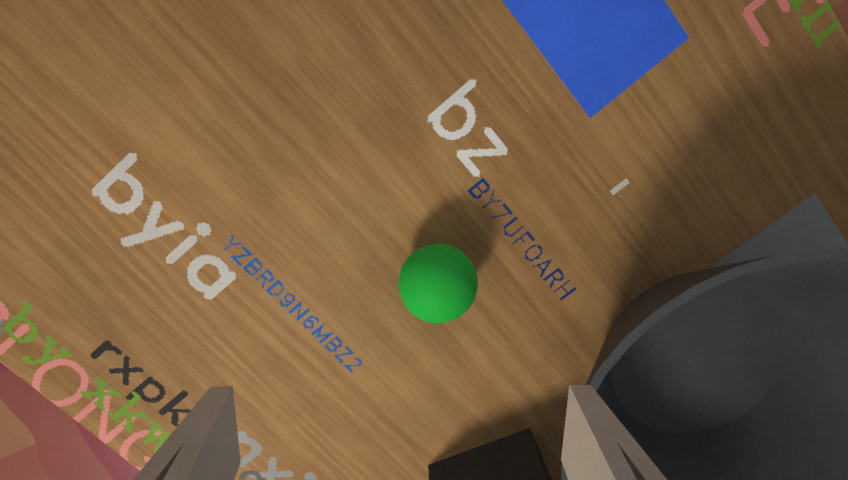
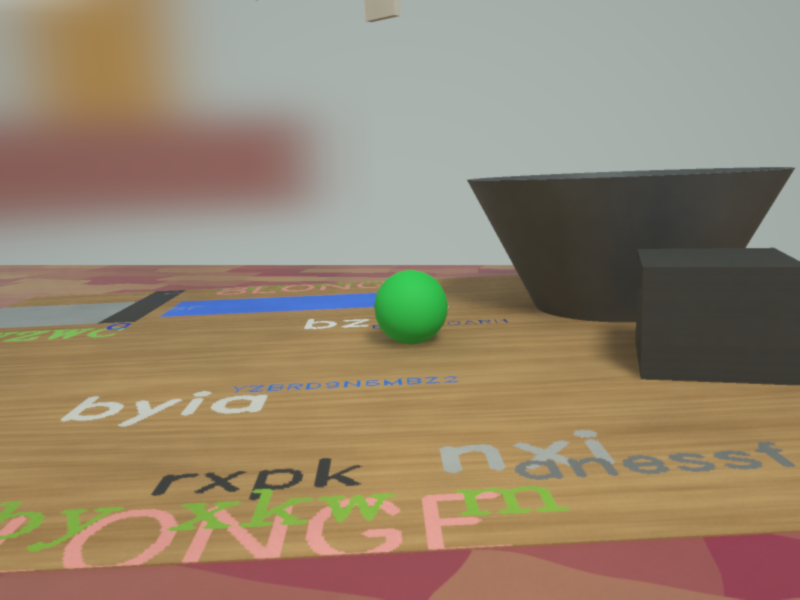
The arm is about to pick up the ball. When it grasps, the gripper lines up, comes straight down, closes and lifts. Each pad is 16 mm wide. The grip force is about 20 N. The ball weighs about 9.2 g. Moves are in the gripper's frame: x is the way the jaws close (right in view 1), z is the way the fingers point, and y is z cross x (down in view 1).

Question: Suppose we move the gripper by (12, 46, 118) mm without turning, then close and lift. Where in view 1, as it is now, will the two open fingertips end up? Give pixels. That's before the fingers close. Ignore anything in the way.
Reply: (357, 337) and (508, 336)

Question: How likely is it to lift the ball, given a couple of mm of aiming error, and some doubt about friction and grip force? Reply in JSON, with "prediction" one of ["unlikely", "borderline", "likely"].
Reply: {"prediction": "unlikely"}

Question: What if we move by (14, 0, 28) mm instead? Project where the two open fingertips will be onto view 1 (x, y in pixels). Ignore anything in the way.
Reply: (333, 346) and (594, 346)

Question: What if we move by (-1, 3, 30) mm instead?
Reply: (269, 352) and (527, 352)
